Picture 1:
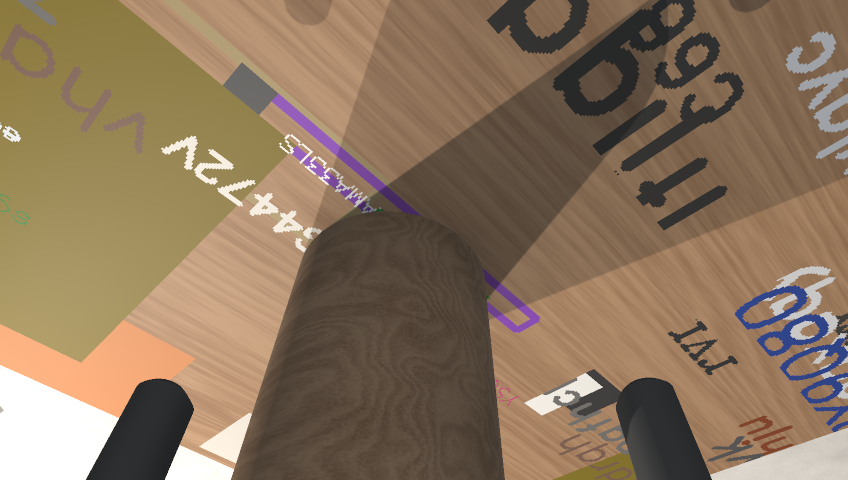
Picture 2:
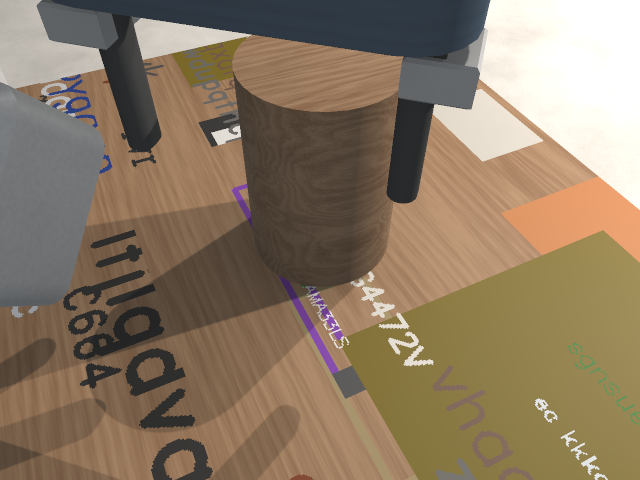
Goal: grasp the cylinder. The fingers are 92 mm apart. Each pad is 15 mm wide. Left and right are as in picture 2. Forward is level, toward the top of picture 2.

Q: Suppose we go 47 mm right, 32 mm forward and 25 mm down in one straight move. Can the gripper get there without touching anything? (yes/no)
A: no
